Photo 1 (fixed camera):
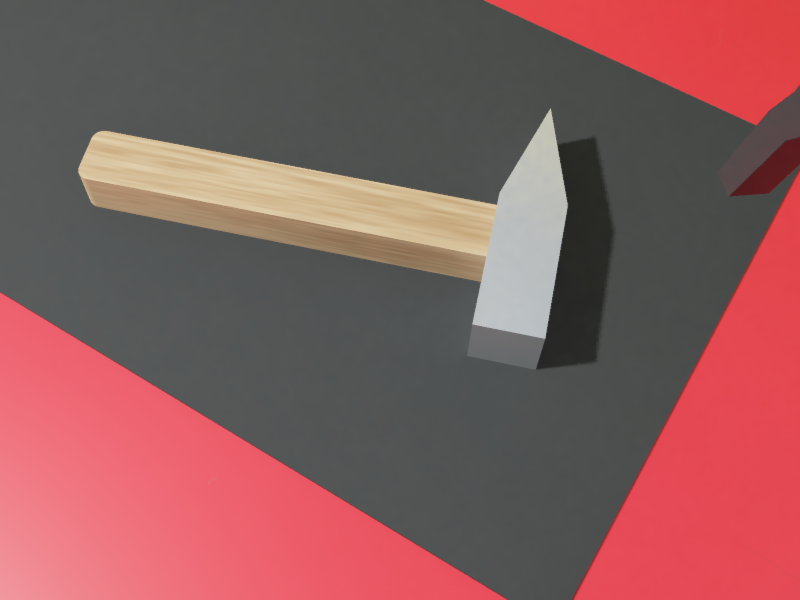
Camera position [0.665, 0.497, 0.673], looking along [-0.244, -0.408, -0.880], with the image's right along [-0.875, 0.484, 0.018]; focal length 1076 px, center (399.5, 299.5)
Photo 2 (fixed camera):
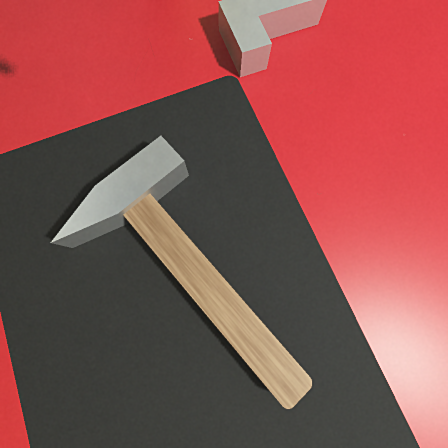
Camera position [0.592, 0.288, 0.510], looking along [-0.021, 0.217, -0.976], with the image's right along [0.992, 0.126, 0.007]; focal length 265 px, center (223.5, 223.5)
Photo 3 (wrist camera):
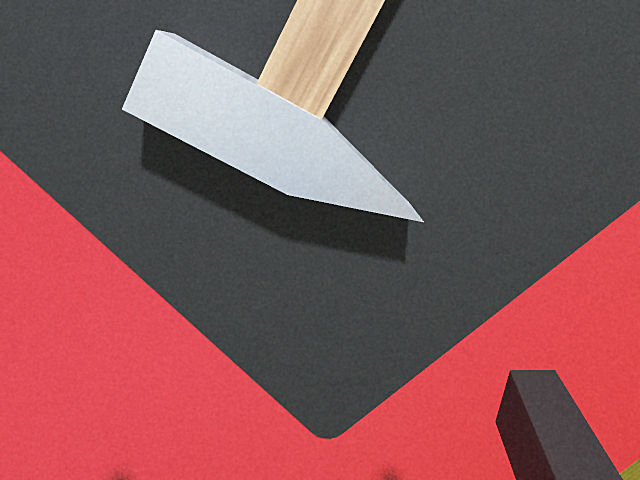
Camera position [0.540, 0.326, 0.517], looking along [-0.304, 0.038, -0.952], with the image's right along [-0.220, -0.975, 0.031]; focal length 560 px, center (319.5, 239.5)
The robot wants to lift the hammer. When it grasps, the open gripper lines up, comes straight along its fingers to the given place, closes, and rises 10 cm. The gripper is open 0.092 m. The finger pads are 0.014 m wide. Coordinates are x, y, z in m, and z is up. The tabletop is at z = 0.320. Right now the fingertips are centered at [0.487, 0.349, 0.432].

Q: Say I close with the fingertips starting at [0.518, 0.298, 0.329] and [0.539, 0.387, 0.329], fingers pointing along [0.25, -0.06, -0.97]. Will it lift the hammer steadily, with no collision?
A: Yes

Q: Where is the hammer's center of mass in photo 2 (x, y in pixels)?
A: [139, 199]
